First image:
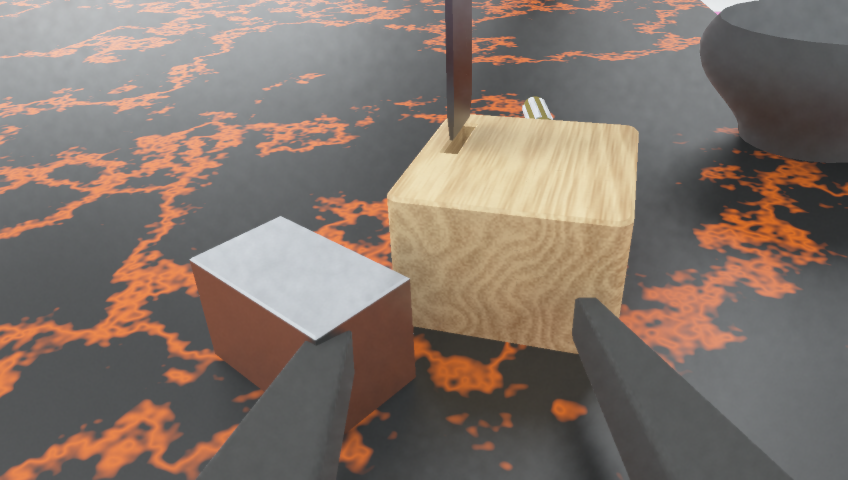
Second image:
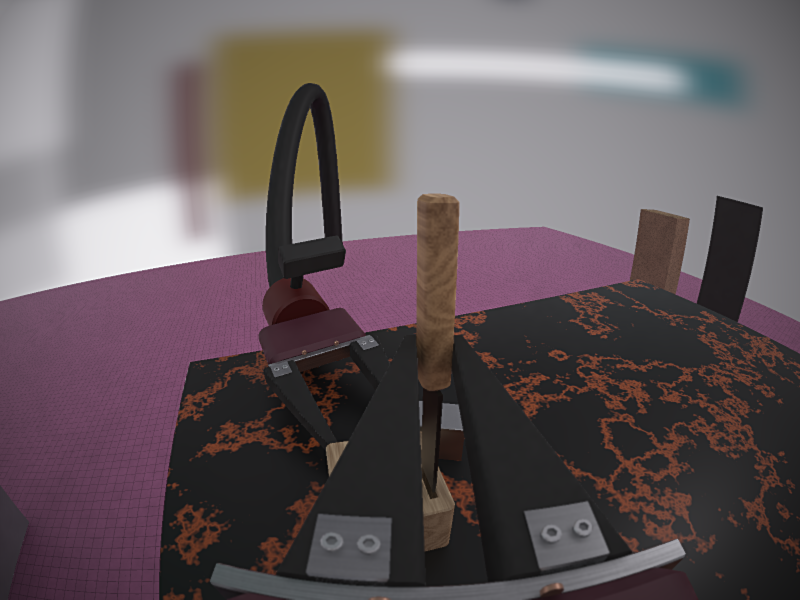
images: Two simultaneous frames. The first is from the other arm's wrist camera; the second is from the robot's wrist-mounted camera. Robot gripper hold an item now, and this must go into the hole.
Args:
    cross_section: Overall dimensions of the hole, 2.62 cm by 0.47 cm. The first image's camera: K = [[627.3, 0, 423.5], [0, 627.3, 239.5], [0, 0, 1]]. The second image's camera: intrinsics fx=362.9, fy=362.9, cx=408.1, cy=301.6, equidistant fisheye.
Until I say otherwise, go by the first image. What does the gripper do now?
It's lined up and straight, so guide it straight in.

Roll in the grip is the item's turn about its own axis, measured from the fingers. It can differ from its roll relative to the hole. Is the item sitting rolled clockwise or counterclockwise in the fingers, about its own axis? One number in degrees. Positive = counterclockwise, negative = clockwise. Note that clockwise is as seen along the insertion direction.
14

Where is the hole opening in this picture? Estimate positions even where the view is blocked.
(459, 137)

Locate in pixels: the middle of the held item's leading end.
(460, 127)

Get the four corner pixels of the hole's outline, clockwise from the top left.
(462, 123), (475, 124), (456, 152), (442, 151)

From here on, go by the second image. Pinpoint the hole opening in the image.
(427, 481)

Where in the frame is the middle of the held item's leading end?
(428, 478)

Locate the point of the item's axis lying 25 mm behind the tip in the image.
(429, 450)

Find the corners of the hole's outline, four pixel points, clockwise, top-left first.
(418, 467), (425, 465), (438, 496), (430, 498)

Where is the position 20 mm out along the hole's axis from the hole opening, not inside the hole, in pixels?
(428, 459)

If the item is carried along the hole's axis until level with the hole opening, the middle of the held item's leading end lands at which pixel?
(427, 481)

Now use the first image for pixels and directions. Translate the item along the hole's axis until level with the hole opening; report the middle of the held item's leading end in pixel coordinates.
(460, 136)
